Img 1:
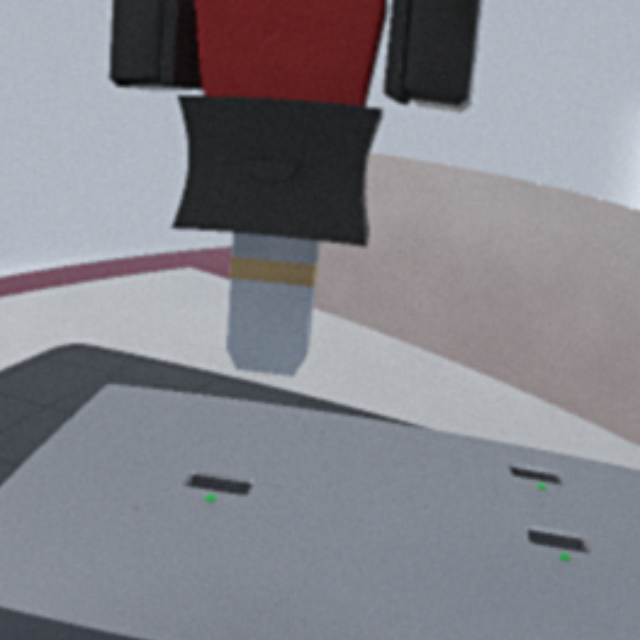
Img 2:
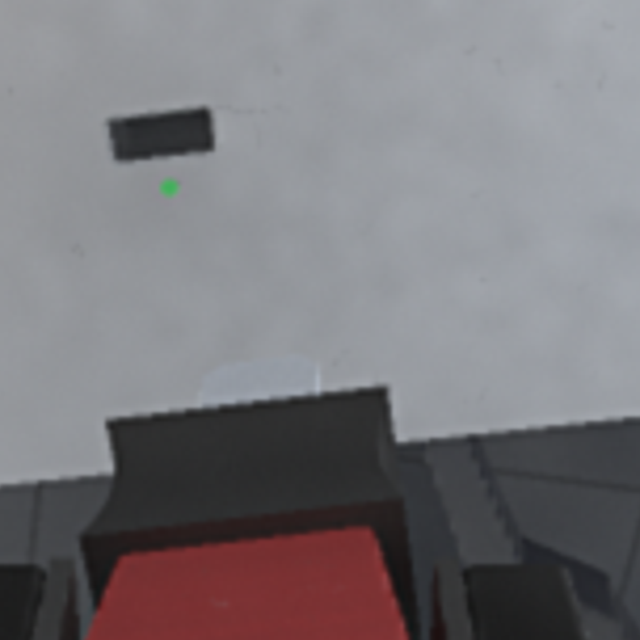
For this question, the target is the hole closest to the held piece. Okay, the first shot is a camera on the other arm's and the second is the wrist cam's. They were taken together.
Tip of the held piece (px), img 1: (266, 369)
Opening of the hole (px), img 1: (219, 482)
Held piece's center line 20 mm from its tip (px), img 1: (278, 224)
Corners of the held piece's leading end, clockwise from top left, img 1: (240, 362), (296, 369), (293, 376), (235, 369)
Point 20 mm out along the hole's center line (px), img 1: (223, 378)
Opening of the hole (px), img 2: (161, 137)
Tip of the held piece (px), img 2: (263, 375)
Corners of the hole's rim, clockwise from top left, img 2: (106, 122), (209, 110), (216, 153), (114, 165)
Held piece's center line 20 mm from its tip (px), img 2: (259, 491)
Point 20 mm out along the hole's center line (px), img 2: (146, 208)
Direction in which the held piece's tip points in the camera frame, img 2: [0.00, -0.34, 0.94]
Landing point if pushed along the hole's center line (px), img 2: (265, 252)
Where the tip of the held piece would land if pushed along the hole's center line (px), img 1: (254, 537)
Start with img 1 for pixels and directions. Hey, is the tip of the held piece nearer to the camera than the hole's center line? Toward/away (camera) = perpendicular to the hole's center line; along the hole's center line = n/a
Yes
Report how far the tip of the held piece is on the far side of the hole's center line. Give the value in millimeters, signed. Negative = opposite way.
-16.6
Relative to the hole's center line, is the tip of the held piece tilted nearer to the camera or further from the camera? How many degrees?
Nearer, 1°
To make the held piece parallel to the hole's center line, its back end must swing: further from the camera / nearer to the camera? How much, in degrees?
Nearer, 1°
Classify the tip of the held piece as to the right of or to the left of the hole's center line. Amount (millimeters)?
Right, 6.4 mm
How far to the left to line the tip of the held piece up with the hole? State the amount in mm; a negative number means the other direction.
6.4
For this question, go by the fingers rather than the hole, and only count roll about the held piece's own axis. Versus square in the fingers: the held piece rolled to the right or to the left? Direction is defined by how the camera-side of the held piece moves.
Right
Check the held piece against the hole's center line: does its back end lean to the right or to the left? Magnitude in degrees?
0°
